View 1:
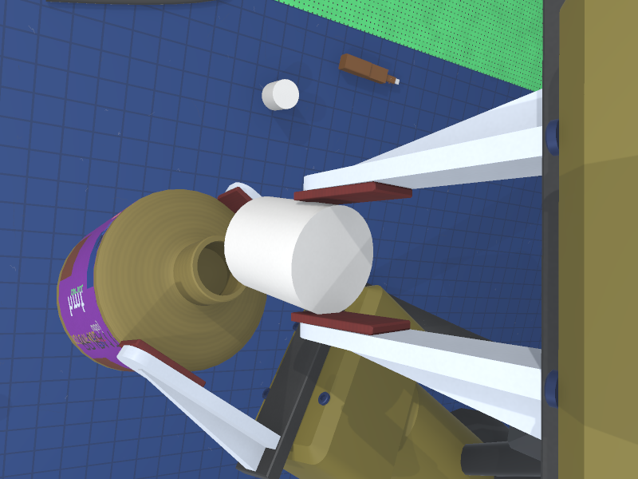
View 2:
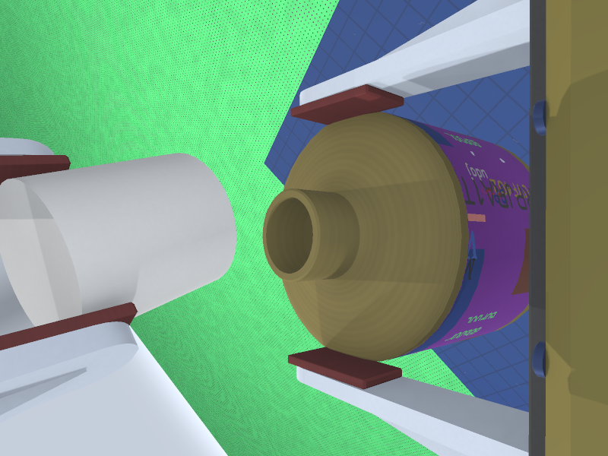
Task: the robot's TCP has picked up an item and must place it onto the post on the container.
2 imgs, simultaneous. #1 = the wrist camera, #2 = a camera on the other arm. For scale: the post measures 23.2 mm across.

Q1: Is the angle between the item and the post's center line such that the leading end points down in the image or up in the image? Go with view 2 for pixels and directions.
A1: up
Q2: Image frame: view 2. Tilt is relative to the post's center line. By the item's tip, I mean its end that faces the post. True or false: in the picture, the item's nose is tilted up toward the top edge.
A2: True
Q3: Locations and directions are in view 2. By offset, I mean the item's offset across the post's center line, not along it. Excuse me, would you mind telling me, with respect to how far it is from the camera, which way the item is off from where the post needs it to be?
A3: Too far from the camera
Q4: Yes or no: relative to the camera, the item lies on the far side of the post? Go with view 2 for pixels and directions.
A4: Yes
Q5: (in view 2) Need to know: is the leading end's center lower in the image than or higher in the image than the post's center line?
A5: higher
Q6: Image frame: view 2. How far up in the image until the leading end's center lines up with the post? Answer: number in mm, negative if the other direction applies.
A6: -3.2
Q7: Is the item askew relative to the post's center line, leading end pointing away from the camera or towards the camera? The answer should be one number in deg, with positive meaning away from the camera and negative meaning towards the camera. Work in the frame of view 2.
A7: 12
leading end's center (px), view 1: (265, 242)
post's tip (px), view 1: (222, 267)
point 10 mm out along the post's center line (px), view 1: (238, 263)
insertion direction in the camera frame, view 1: [-0.66, 0.20, 0.72]
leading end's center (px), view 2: (190, 219)
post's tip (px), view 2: (287, 235)
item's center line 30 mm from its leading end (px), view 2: (45, 262)
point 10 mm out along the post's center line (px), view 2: (254, 234)
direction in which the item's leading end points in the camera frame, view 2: [0.60, -0.25, 0.76]
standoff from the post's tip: 25.1 mm
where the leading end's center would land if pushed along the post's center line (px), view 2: (283, 222)
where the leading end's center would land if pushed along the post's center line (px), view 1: (222, 257)
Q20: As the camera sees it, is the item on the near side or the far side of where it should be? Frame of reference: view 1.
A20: the far side
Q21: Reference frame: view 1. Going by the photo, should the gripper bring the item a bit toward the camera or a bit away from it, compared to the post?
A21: A bit toward the camera, 1.4 mm.
